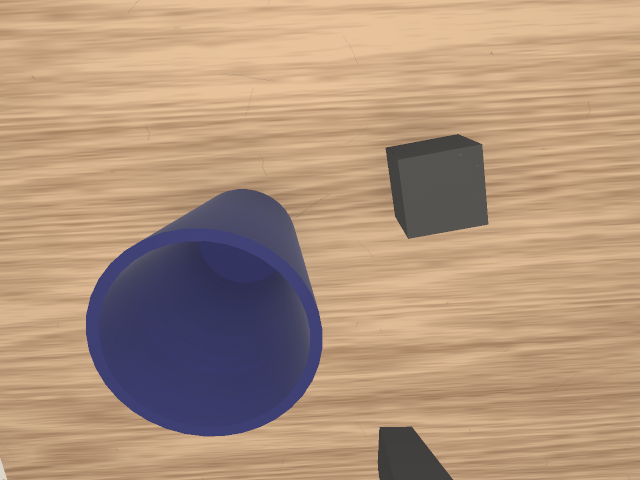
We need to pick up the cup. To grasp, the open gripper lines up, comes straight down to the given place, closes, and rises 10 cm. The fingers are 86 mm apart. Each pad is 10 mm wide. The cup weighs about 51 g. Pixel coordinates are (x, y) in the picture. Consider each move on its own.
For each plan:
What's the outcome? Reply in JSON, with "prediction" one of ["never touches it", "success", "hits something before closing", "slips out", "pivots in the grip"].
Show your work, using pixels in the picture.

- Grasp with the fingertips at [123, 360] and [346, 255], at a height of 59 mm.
Way in: clear.
The fingers overlap it by 29 mm from their tips.
Width at the pads: 64 mm
Once gripped, the pads press on it head-on.
Weight: about 51 g
Center of mass: [230, 276], 6 mm horizontally from the middle of where it's gripped
The pads can hold that.
Answer: {"prediction": "success"}

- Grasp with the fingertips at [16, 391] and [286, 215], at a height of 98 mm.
Way in: clear.
Between the pads: nothing. They close 10 mm short of it.
Answer: {"prediction": "never touches it"}

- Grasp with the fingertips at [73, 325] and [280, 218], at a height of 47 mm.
Way in: a finger hits the cup at [277, 270].
Answer: {"prediction": "hits something before closing"}
